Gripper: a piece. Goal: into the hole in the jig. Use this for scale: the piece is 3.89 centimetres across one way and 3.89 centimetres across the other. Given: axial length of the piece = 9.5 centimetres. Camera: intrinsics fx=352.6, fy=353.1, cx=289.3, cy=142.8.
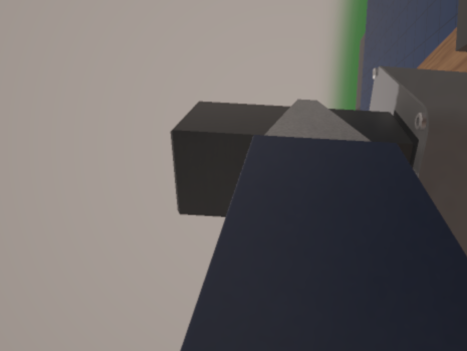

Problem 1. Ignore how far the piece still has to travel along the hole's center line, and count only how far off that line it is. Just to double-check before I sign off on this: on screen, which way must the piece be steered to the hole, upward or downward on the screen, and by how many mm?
Upward, 1.2 mm

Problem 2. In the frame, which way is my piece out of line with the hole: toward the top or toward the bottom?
bottom

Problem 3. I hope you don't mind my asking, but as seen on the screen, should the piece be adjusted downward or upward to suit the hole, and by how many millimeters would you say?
Upward, 1.2 mm
